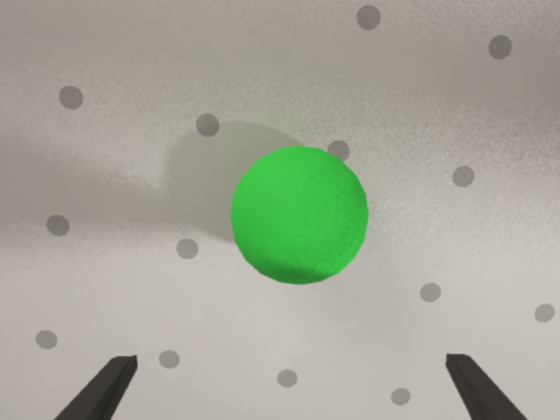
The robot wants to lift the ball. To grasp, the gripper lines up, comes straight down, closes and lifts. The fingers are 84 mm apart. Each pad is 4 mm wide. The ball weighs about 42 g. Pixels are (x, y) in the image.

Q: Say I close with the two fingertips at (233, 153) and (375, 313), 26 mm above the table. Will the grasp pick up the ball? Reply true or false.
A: true
